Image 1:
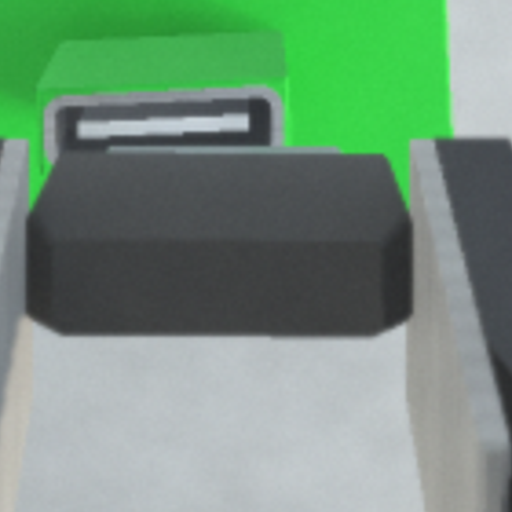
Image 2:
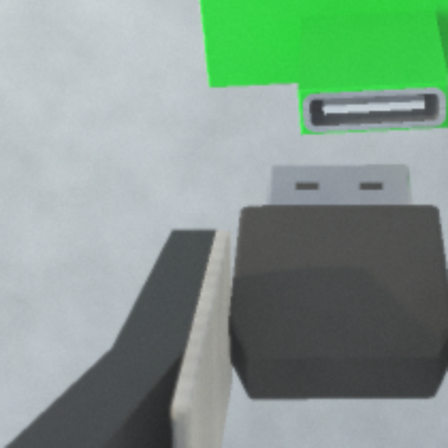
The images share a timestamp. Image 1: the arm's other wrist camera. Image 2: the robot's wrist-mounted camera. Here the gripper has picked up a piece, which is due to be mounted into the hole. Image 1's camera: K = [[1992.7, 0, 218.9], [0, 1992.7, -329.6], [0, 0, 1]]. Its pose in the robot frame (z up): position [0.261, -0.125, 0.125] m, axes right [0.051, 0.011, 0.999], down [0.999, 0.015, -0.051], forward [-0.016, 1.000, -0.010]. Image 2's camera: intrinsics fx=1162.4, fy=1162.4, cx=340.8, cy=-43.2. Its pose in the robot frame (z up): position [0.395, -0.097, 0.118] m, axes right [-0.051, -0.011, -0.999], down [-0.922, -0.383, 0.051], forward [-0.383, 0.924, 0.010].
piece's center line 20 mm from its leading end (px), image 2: (340, 268)
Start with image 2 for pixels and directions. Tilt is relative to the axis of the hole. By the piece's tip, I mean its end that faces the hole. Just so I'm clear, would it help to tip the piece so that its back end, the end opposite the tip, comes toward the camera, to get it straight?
Yes
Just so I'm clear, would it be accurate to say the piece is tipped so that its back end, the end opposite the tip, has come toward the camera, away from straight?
No
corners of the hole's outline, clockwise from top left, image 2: (308, 99), (438, 93), (439, 120), (310, 126)
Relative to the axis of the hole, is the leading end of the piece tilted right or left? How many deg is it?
0°
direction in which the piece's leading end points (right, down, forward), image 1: [0.01, 0.05, 1.00]
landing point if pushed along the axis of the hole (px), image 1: (225, 125)
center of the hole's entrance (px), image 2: (374, 109)
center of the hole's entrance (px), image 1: (163, 128)
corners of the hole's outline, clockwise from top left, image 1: (53, 107), (271, 96), (273, 148), (56, 159)
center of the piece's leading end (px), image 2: (338, 177)
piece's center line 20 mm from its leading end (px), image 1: (221, 224)
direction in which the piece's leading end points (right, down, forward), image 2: [-0.01, -0.42, 0.91]
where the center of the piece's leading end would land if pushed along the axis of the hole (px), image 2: (337, 111)
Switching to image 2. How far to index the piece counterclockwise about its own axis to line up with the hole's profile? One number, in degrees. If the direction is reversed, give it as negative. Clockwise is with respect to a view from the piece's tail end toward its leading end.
3
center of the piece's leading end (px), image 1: (223, 172)
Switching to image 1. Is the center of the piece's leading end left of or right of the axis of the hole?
right
